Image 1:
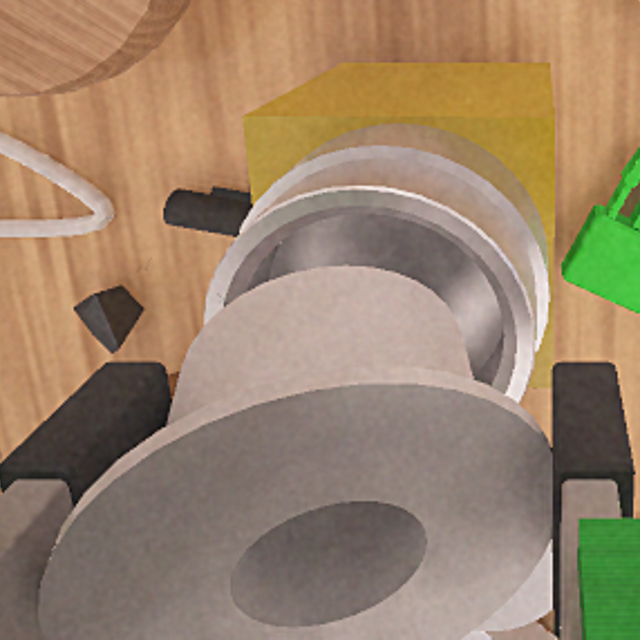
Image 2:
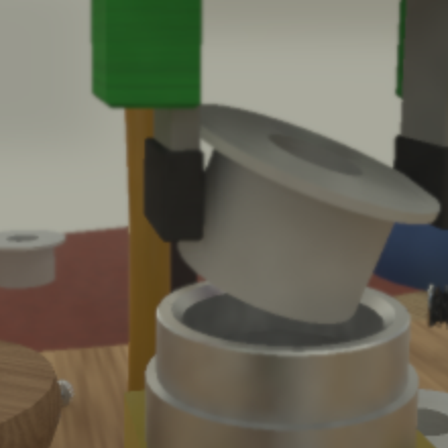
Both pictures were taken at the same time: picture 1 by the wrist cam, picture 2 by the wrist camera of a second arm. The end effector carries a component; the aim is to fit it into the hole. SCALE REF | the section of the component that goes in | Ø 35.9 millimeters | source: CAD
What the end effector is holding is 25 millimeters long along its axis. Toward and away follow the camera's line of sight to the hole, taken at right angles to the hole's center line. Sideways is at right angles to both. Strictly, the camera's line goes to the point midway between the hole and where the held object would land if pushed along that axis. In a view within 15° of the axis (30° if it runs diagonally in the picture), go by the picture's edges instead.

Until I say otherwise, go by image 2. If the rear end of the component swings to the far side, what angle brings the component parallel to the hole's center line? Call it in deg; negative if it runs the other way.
+5.4
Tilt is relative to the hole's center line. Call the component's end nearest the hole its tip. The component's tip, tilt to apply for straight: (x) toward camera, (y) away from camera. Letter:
x
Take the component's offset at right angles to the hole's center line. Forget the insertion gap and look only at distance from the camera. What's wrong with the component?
Too close to the camera.
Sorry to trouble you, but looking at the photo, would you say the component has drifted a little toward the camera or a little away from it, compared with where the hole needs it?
toward
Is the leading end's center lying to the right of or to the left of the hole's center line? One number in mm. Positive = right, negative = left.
-3
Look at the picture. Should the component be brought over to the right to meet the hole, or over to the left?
right
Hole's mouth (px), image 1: (369, 343)
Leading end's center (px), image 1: (331, 375)
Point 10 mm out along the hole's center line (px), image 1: (349, 389)
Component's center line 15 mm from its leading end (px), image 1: (332, 477)
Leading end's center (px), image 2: (267, 273)
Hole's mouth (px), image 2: (282, 307)
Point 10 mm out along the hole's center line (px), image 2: (284, 256)
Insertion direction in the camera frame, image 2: [-0.02, 0.99, 0.13]
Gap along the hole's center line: 7 mm
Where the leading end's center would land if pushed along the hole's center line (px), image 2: (266, 308)
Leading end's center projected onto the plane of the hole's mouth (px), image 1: (346, 343)
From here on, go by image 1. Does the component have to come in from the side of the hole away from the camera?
Yes
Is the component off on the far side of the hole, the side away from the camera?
Yes
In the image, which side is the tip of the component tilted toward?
Left
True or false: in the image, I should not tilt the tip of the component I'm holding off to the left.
True
